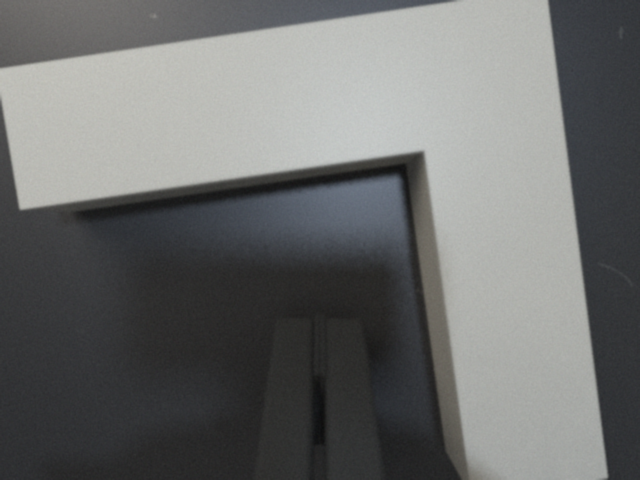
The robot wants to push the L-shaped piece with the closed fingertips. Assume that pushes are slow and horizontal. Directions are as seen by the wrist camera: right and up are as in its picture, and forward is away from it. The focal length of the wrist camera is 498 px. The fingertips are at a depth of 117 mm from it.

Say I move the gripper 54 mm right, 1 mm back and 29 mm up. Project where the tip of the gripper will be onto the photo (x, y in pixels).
[551, 222]

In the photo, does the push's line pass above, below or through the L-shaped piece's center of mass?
Below it

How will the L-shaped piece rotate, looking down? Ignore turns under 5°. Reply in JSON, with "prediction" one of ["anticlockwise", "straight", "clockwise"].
{"prediction": "anticlockwise"}
